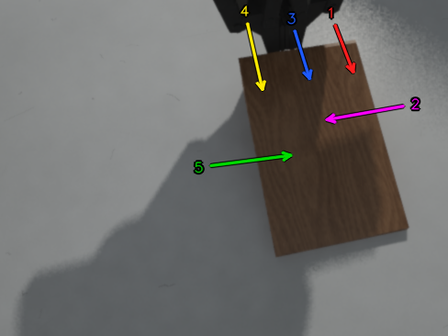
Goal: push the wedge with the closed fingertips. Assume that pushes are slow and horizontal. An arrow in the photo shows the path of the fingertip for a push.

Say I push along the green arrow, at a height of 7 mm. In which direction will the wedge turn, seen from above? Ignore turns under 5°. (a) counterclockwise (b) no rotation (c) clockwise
a
